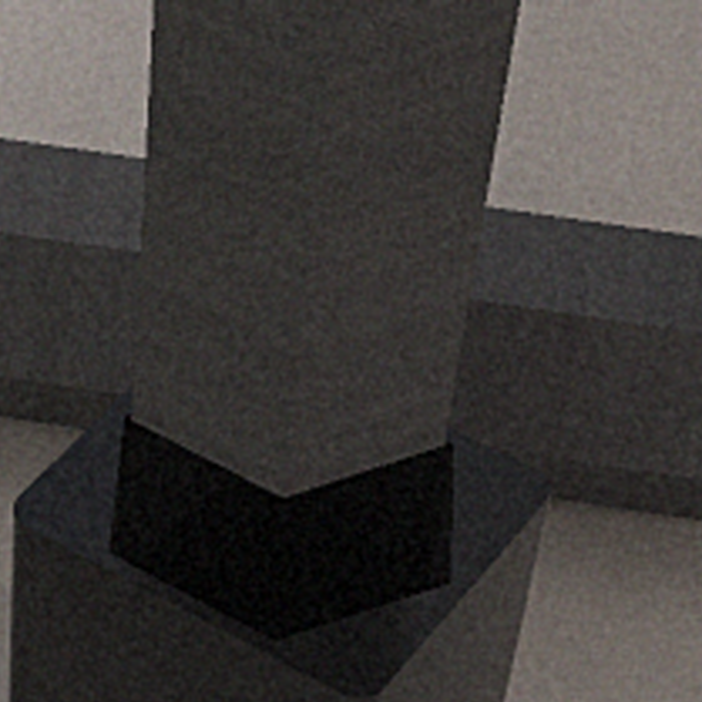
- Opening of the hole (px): (284, 497)
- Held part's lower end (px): (292, 369)
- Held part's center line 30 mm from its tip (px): (322, 91)
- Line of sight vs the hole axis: 46°
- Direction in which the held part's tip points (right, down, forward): [-0.03, 0.58, 0.82]
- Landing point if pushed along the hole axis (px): (277, 484)
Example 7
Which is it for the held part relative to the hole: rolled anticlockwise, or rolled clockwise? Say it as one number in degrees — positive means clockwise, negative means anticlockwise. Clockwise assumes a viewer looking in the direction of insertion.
0
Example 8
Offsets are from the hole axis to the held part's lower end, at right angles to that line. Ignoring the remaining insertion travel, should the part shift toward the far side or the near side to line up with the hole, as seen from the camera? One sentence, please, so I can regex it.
It should shift toward the near side.
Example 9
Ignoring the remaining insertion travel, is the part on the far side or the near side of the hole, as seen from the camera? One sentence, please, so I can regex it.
It is on the far side.
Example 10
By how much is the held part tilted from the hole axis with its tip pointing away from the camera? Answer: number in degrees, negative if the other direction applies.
1
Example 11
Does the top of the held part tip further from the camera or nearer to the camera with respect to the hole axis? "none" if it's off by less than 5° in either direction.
none
